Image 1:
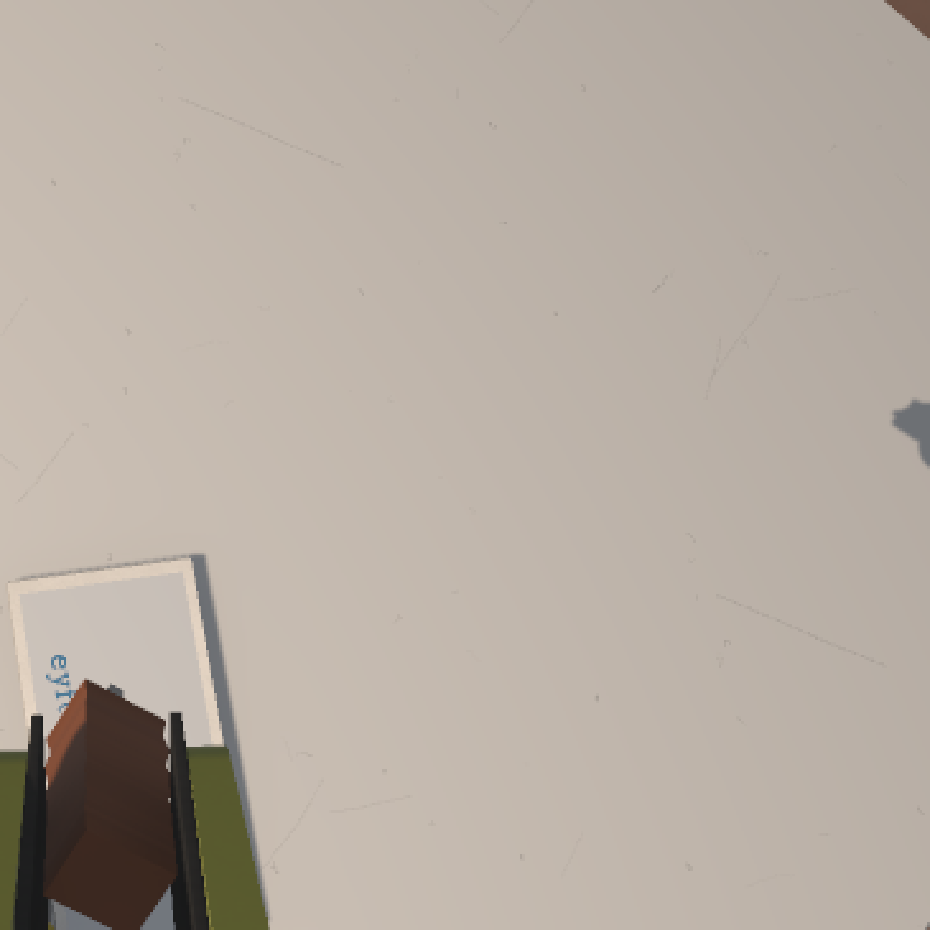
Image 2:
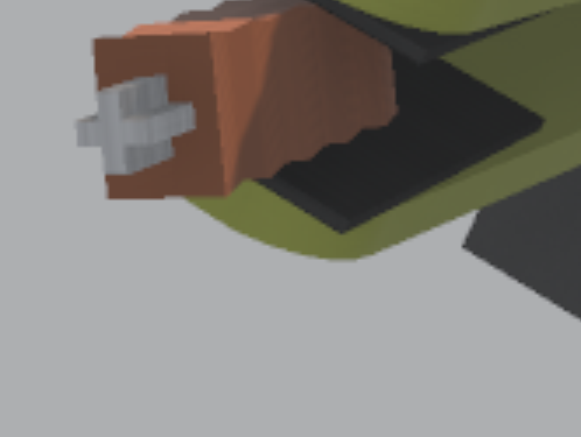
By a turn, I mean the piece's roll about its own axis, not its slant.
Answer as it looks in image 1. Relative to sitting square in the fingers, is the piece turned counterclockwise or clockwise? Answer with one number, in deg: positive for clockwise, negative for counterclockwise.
32
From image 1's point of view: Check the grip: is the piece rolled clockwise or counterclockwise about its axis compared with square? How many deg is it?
Clockwise, 32°
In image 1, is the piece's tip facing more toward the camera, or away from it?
Away
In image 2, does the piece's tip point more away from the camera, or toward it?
Toward
